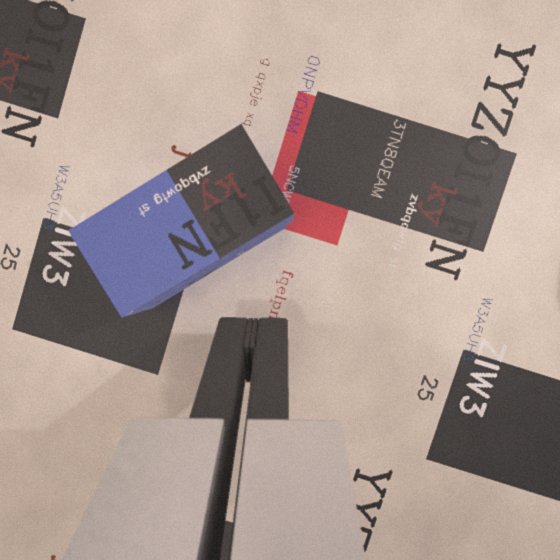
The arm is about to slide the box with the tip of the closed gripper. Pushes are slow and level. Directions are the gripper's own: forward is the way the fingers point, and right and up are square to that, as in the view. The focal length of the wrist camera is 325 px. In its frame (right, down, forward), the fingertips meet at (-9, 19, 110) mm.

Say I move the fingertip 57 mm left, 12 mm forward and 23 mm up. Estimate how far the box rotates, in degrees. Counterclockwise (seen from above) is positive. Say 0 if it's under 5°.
-37

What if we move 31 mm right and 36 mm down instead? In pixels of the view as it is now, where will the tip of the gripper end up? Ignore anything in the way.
(335, 408)

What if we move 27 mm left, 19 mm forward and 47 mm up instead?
(170, 182)

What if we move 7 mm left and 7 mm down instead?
(233, 351)

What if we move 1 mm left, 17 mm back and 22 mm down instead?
(249, 420)

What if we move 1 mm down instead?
(254, 338)

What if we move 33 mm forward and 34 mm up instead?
(258, 207)

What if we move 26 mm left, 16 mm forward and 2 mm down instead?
(190, 312)
